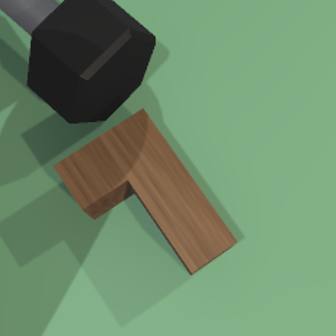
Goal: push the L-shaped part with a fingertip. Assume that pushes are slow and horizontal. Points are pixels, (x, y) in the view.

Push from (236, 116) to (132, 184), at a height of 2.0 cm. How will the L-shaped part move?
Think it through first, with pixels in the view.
In the view, it goes mostly left.
The center of mass is at (150, 191).
The push's line passes above the center of mass.
Pushing left, above the center of mass, turns it counterclockwise.
Answer: It slides, and turns counterclockwise by about 20° (seen from above).
